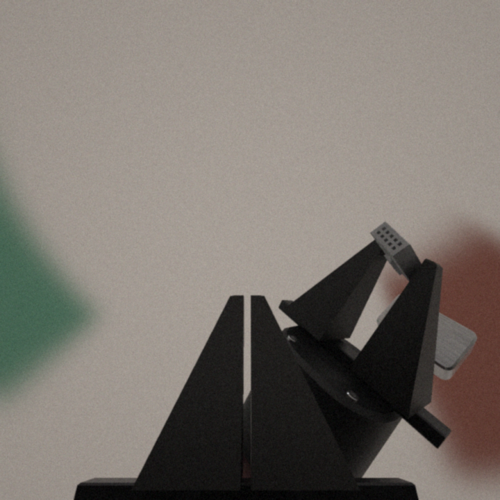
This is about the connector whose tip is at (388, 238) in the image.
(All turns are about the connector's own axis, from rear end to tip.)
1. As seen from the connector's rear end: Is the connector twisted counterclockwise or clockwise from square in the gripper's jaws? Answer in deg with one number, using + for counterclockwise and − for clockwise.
21
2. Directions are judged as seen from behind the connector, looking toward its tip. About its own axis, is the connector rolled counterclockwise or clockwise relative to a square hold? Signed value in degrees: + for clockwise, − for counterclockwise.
-21
